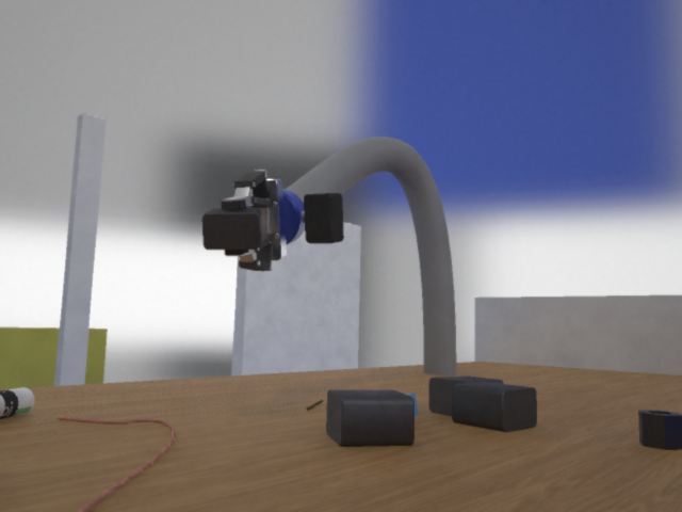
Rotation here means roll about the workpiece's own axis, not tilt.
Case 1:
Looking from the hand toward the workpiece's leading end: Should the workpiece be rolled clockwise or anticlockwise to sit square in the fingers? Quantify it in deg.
2 degrees clockwise
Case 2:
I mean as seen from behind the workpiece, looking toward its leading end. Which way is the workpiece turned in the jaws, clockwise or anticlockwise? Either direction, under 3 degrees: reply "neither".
neither
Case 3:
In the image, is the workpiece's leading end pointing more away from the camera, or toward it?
Toward
